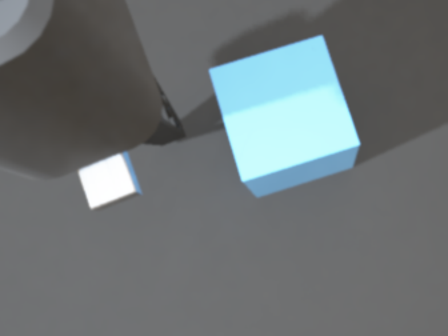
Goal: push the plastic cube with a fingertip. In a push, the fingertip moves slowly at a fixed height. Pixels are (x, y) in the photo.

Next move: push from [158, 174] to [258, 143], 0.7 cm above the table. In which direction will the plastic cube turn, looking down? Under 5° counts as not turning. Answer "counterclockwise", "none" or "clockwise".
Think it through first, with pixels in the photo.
In the photo, it goes mostly right.
The center of mass is at [287, 122]. Projected to the push's height, it's at [289, 133].
The push's line passes through the center of mass.
Pushing right, through the center of mass, slides it with almost no turn.
Answer: none
